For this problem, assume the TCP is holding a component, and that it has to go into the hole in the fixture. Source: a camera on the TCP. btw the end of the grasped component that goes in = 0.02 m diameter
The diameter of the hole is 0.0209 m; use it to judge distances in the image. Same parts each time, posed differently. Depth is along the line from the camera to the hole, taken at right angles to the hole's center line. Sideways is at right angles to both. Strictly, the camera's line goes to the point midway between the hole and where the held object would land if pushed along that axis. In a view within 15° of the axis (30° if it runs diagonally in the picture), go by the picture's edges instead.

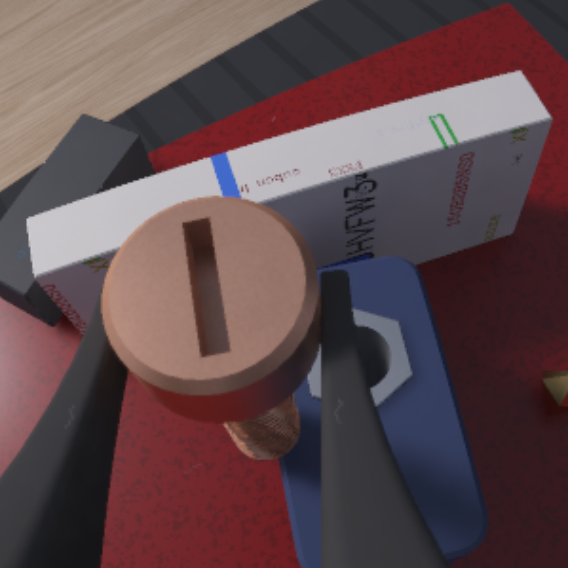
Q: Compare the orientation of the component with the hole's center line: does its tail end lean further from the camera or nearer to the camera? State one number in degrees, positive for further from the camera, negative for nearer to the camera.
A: 0
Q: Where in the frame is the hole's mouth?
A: (356, 357)

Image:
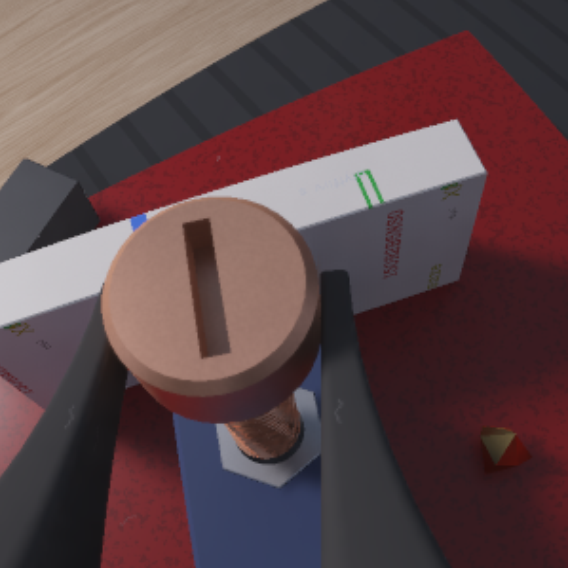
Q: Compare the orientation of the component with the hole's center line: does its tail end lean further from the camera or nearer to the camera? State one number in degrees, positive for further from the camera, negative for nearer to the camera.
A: 0
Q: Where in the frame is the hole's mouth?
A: (268, 429)

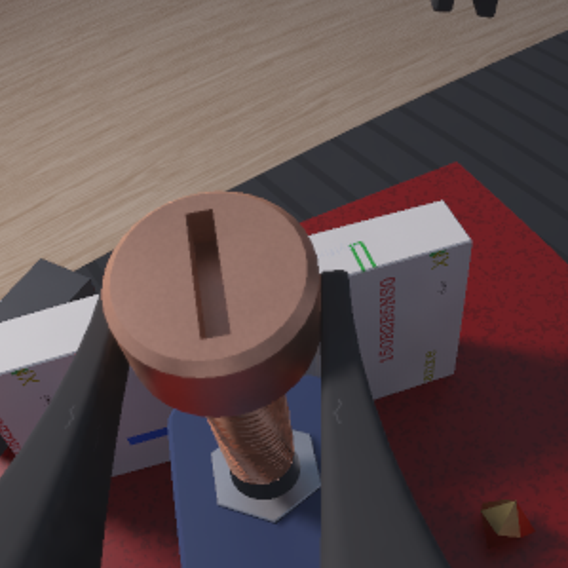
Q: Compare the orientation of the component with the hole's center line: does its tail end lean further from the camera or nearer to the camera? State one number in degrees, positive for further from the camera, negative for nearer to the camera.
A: -11
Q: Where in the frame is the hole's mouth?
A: (265, 468)

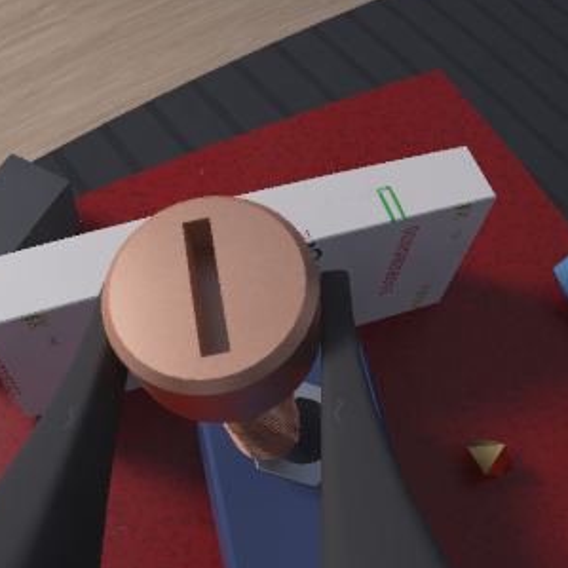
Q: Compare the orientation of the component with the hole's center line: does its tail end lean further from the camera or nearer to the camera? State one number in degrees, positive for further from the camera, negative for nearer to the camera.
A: -5
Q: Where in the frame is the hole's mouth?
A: (301, 430)

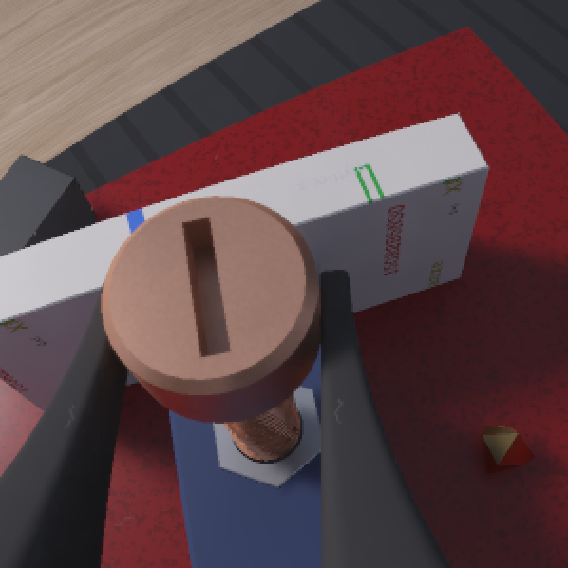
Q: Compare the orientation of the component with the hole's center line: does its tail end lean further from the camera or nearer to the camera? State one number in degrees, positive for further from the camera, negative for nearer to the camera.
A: 0
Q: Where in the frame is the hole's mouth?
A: (267, 428)

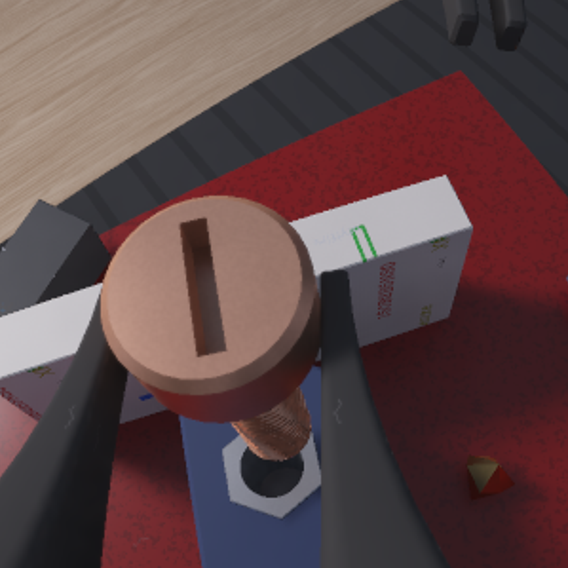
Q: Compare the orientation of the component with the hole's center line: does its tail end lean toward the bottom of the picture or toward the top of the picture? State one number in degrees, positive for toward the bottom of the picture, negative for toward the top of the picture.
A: 0
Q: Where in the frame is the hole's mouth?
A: (271, 466)

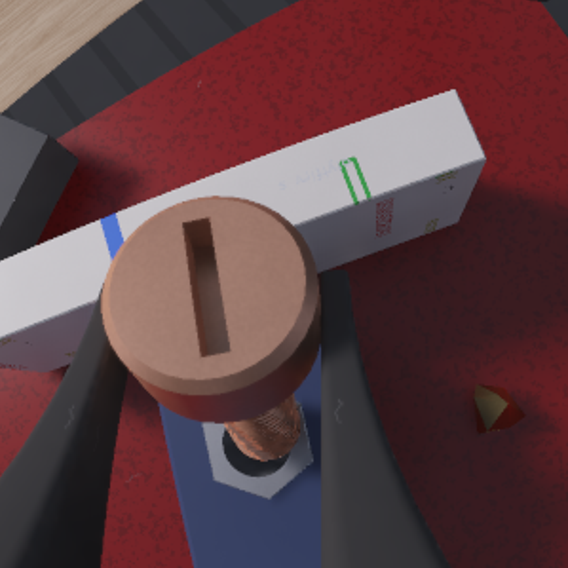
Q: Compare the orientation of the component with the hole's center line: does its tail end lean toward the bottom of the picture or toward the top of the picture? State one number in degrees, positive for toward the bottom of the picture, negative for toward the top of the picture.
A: -17
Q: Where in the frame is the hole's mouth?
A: (256, 442)

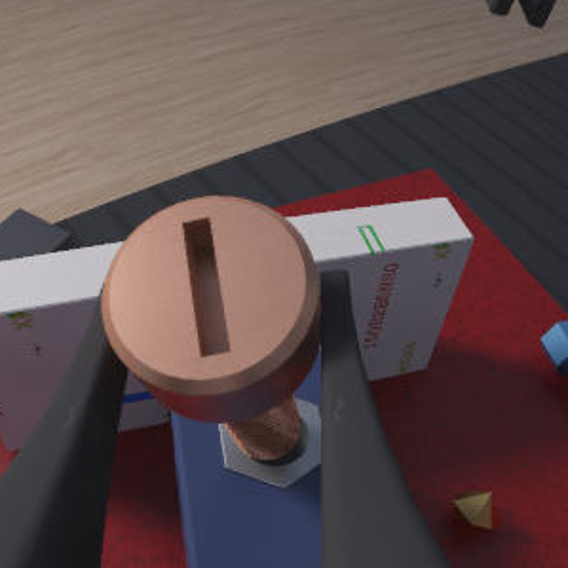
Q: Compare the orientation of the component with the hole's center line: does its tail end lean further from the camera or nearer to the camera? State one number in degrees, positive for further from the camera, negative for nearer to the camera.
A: -18
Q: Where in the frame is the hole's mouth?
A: (273, 434)
